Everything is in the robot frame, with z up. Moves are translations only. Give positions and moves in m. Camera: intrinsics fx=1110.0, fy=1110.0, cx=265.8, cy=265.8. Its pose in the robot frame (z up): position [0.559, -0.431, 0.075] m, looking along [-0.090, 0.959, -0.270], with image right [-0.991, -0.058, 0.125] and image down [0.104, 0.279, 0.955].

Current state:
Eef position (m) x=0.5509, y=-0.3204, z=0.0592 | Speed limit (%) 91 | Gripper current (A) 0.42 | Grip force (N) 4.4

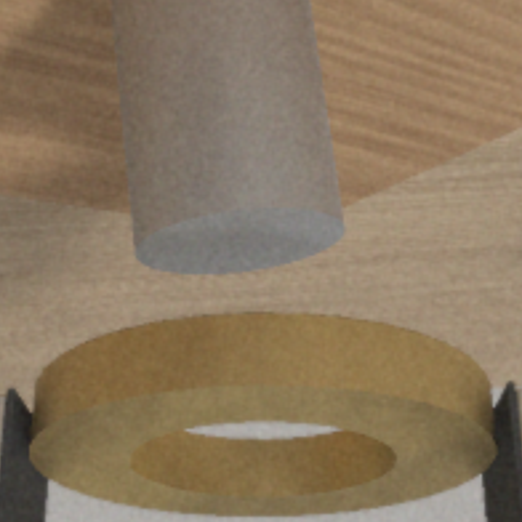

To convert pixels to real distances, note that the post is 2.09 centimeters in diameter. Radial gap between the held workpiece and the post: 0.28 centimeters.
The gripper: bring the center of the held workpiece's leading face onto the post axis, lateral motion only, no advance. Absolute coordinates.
x=0.5517, y=-0.3277, z=0.0592

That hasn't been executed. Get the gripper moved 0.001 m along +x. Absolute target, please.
x=0.5519, y=-0.3204, z=0.0592

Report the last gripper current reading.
0.42 A
